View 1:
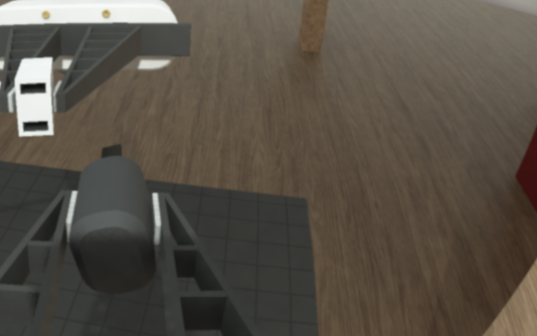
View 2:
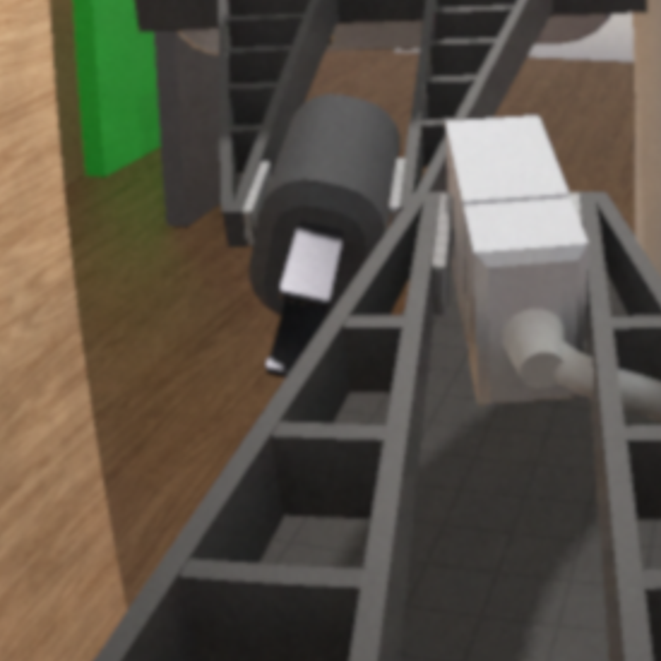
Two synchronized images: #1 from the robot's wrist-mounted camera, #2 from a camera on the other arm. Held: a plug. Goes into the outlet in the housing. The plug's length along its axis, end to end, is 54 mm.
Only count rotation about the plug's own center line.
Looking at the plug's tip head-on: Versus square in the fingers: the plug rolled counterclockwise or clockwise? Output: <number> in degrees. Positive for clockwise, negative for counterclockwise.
16
